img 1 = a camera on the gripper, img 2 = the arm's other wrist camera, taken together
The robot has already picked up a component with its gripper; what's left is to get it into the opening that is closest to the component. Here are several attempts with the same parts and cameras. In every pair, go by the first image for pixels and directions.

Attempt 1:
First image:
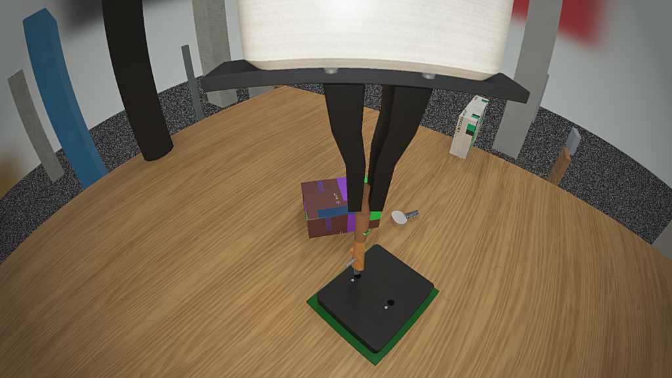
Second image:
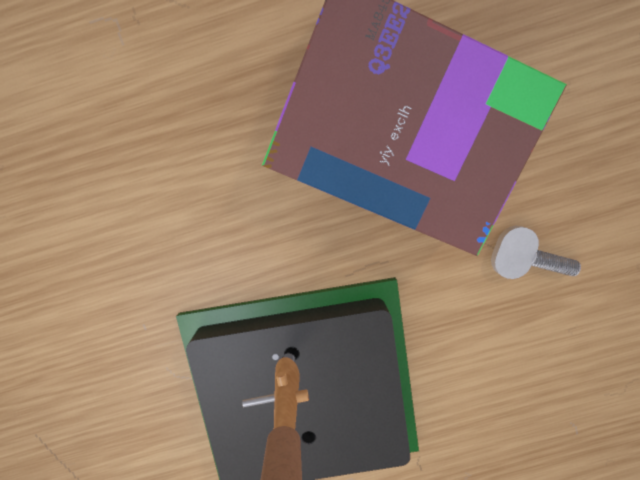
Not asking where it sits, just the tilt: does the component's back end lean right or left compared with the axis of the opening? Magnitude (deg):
left, 0.3°
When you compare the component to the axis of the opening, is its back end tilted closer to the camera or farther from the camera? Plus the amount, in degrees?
farther, 2.8°
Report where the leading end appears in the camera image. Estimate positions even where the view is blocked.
(356,272)
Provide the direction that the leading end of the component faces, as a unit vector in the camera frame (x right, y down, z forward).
[-0.01, 0.78, 0.62]

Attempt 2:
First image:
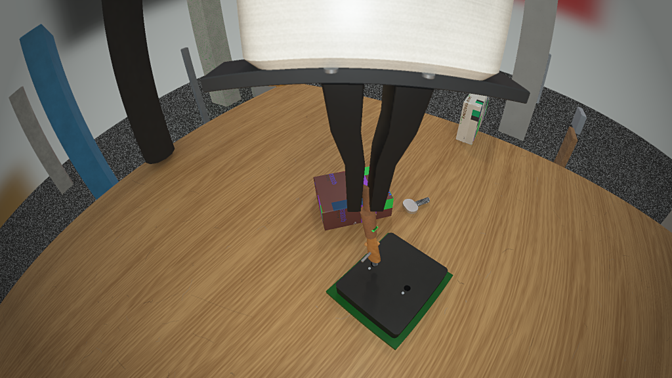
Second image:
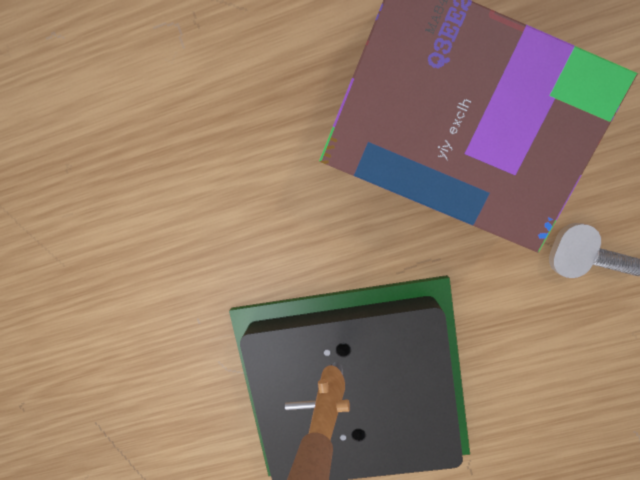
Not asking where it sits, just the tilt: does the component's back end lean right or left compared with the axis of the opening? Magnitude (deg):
left, 6.6°
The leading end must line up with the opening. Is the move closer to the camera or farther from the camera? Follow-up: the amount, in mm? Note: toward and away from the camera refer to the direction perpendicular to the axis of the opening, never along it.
farther, 3.6 mm
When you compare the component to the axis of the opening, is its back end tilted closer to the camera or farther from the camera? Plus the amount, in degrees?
closer, 1.8°
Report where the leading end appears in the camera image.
(374,263)
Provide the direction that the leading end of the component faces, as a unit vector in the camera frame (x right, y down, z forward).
[0.17, 0.71, 0.68]
